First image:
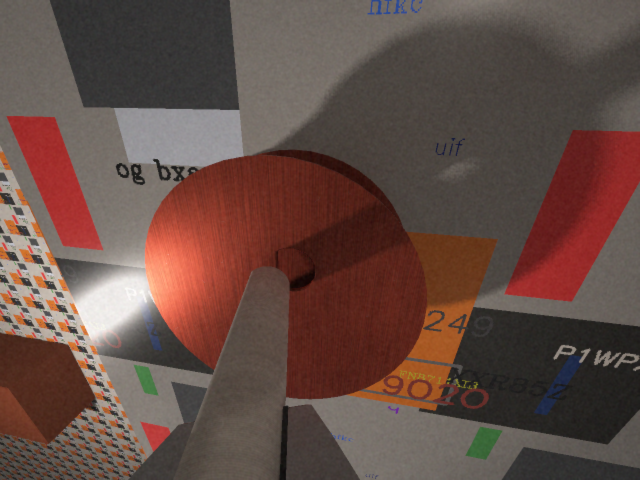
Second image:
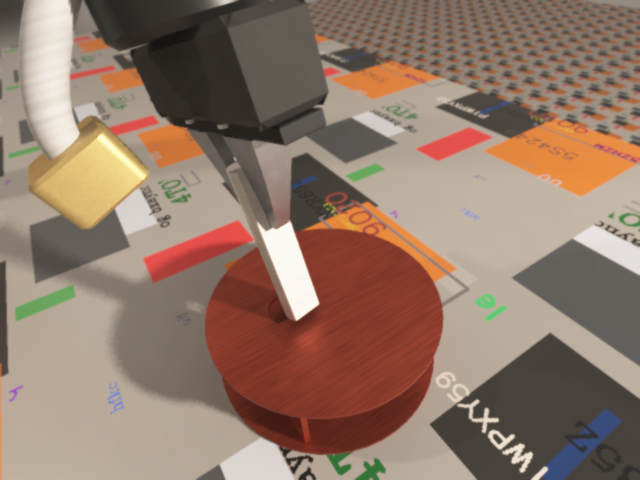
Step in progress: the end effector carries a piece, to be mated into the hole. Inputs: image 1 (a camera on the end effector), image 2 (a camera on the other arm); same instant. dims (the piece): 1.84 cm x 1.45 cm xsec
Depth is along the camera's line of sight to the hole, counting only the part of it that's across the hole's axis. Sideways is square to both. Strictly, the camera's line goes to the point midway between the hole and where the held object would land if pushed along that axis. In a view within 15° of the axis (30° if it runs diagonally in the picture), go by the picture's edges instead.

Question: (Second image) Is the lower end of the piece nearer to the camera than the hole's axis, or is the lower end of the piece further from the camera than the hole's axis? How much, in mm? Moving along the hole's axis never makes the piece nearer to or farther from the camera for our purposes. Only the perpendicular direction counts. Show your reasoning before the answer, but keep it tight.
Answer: The second image: tip at (302, 308), hole at (286, 308)
The first image: tip at (267, 286), hole at (291, 270)
Let g be the gap along the axis, d the offset away from the second image's camera, and s the offset to the right in the second image
s ≈ 8.7 mm
In the second image it looks -1.4 mm out along the axis: 0.65 g + 0.76 d - 0.02 s = -1.4
In the first image it looks -6.0 mm across the axis (right is positive): 1.0 d + 0.01 s = -6.0
Solving: g = 5.2 mm, d = -6.1 mm
Answer: Nearer, 6.1 mm
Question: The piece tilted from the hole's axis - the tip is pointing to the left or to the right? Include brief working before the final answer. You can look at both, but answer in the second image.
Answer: Tip at (302, 308)
30 mm back along its center line: (285, 263)
If it were straight, that would be at (296, 267)
The difference has a component of 10.7 px to the left
At about 2.06 px/mm, that's 10.7 / 2.06 = 5.2 mm
Its back end leans asin(5.2 / 30) = 10° that way, so its tip points to the right
Answer: Right
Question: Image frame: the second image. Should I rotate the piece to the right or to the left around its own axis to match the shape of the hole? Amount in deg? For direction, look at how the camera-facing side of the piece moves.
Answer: Left, 7 deg
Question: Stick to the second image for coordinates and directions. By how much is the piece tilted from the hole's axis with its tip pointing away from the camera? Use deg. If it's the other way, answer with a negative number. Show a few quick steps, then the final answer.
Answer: If it were straight, the piece would be seen about 40° from end-on
It's seen about 51° from end-on
Its back end leans 51 - 40 = 11° further from the camera, so its tip points nearer to the camera
Answer: -11
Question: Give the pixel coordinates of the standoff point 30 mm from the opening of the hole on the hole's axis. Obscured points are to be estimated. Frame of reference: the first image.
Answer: (266, 320)
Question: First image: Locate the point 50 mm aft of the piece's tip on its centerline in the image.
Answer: (242, 403)
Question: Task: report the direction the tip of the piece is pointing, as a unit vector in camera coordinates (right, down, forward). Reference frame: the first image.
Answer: [-0.09, -0.32, 0.94]
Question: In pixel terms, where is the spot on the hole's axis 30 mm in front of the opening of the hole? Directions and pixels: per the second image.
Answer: (279, 270)
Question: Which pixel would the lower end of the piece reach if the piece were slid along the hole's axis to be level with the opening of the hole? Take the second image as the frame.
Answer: (303, 314)
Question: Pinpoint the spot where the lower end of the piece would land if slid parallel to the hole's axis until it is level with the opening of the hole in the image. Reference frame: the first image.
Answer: (271, 279)
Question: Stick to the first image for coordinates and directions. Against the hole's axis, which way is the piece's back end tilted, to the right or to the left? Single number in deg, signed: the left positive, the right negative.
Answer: -10
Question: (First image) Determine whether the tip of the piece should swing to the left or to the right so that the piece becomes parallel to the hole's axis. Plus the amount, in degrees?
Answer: Right, 10 deg
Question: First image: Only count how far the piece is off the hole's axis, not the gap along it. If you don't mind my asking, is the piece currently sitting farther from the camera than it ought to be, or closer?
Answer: farther
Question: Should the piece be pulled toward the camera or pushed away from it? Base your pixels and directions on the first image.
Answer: pulled
